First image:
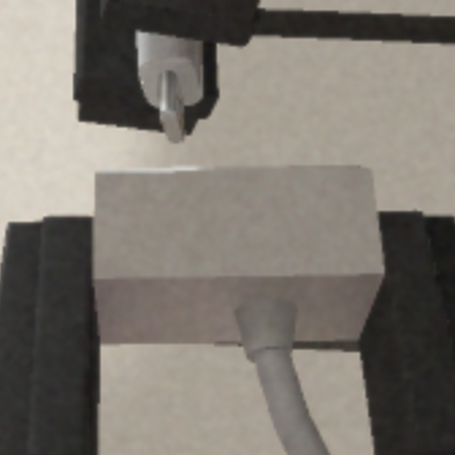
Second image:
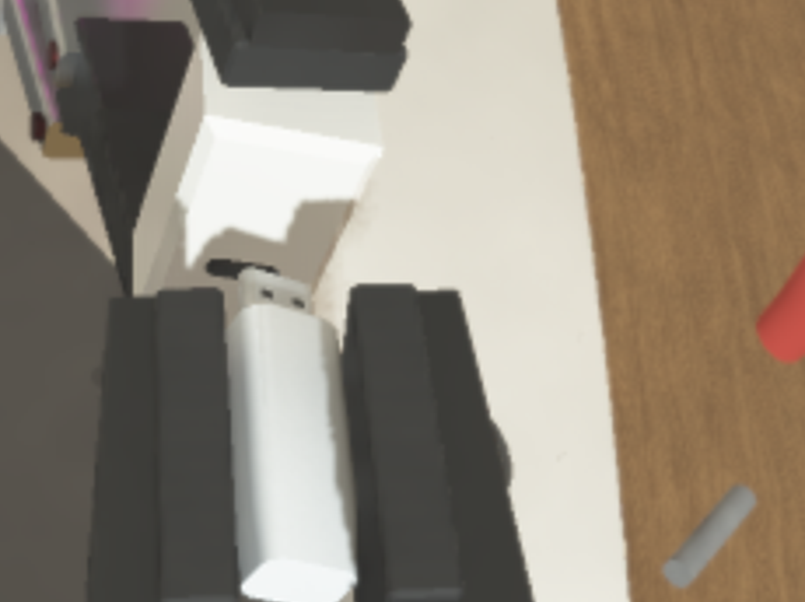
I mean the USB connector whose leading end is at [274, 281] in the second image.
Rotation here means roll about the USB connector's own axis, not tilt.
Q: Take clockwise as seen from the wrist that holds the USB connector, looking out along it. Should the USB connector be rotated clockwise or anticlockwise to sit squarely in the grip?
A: Anticlockwise

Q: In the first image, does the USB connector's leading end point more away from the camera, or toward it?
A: Toward

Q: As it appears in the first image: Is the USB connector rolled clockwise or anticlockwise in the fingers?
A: Anticlockwise

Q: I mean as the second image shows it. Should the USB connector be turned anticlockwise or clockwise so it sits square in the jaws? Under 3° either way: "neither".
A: Anticlockwise

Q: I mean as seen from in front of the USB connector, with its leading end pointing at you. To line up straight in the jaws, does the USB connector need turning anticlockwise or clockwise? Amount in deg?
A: Clockwise, 25°
